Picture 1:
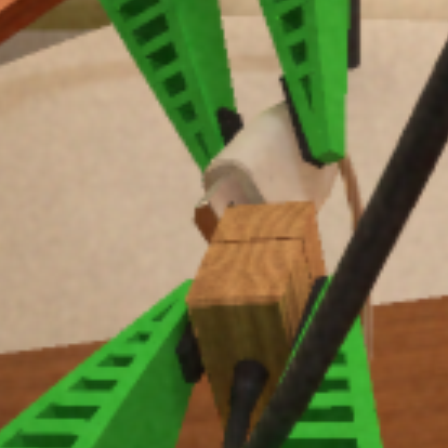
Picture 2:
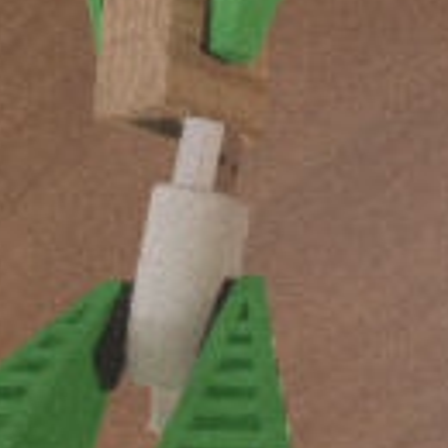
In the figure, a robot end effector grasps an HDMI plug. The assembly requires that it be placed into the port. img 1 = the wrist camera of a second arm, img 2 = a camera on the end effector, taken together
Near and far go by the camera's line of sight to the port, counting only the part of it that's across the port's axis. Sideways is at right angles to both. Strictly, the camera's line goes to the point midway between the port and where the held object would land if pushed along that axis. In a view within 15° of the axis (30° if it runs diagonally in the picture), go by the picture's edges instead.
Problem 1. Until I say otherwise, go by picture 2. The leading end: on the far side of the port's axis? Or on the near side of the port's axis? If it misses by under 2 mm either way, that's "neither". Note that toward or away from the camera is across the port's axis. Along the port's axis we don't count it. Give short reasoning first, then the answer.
Picture 2: leading end at (218, 129), port at (180, 132)
Picture 1: leading end at (221, 245), port at (283, 268)
Let g be the gap along the axis, d the offset away from picture 2's camera, and s the offset to the right in picture 2
s ≈ 5.0 mm
In picture 2 it looks -0.6 mm out along the axis: 0.96 g + 0.3 d - 0.01 s = -0.6
In picture 1 it looks -9.8 mm across the axis (right is positive): 0.9 d - 0.43 s = -9.8
Solving: g = 2.1 mm, d = -8.5 mm
So: Near side
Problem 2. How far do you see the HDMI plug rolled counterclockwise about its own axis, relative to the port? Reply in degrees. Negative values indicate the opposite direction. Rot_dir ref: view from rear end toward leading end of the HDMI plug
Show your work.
Across its leading end, its midline runs from (202, 126) to (234, 131)
Matched to the port, that would run from (205, 128) to (232, 129)
So it's rolled about 23° clockwise
So: -23
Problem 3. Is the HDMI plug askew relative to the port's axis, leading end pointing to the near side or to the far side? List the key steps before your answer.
If it were straight, the HDMI plug would be seen about 73° from end-on
It's seen about 80° from end-on
Its rear end leans 80 - 73 = 7° to the far side, so its leading end points to the near side
So: Near side
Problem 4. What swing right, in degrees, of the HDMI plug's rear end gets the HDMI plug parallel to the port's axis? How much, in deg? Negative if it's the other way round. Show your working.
Leading end at (218, 129)
30 mm back along its center line: (175, 359)
If it were straight, that would be at (212, 362)
The difference has a component of 37.2 px left
At about 7.89 px/mm, that's 37.2 / 7.89 = 4.7 mm
Its rear end leans asin(4.7 / 30) = 9° that way, so its leading end points right
So: +9
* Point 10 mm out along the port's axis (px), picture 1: (294, 233)
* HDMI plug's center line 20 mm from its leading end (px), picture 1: (272, 180)
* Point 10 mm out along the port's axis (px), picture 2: (177, 203)
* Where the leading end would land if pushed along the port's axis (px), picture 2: (219, 114)
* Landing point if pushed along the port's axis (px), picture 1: (218, 252)
